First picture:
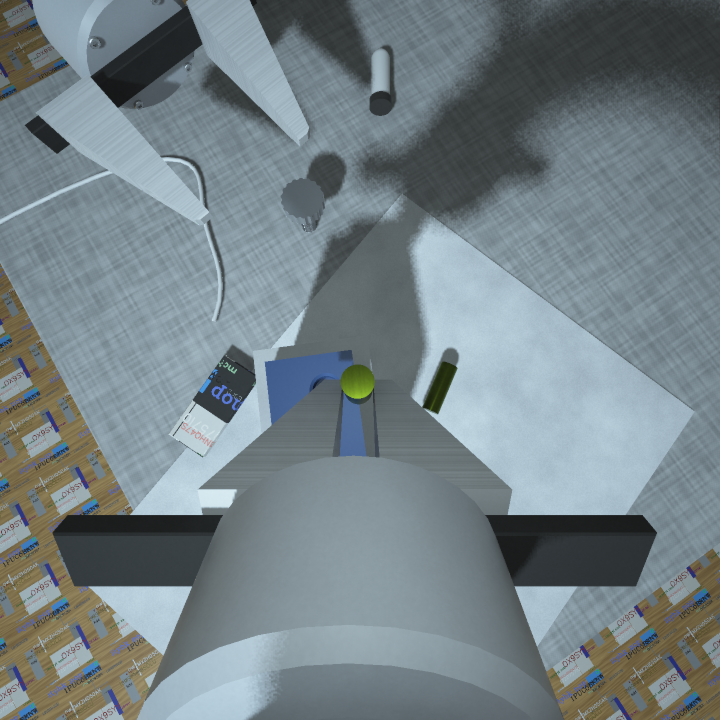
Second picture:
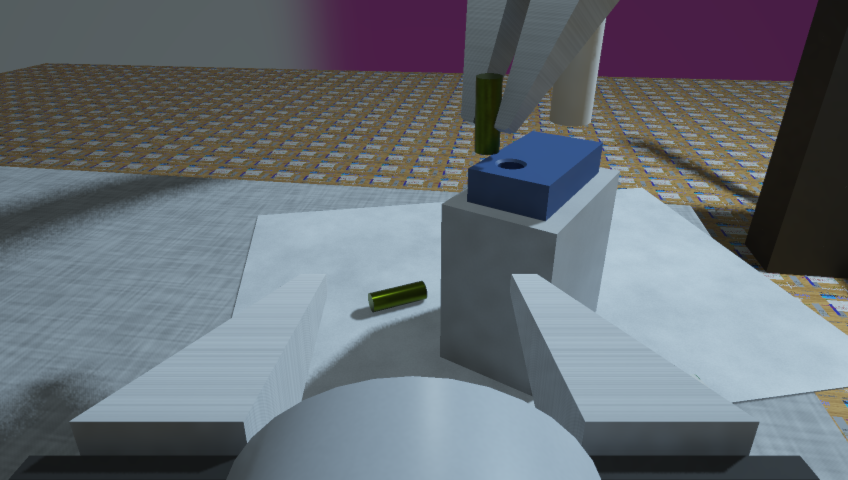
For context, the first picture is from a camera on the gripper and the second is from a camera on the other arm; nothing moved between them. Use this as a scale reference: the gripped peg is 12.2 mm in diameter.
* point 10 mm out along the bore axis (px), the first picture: (324, 388)
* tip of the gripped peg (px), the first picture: (358, 390)
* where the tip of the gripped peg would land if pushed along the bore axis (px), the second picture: (486, 157)
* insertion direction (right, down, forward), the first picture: [-0.01, 0.14, 0.99]
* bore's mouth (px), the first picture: (326, 389)
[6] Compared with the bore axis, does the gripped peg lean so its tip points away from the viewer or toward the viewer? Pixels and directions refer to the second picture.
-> away
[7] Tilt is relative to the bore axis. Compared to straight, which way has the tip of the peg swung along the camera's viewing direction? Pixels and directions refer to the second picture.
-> Away from the camera
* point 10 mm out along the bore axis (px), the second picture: (512, 143)
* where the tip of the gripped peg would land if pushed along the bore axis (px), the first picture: (358, 390)
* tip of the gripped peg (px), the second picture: (486, 150)
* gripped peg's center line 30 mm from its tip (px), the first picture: (357, 383)
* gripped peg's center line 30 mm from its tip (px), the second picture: (488, 88)
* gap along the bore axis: 3.2 mm
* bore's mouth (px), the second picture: (510, 163)
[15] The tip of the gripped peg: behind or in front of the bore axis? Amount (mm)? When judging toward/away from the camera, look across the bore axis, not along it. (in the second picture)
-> behind, 8.5 mm
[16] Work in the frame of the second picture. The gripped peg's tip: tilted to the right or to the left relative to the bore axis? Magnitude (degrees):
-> right, 1 degree
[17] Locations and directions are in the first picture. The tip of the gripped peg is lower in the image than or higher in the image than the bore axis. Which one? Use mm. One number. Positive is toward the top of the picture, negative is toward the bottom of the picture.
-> -0.5
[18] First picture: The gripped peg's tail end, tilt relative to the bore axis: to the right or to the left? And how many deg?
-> left, 1 degree
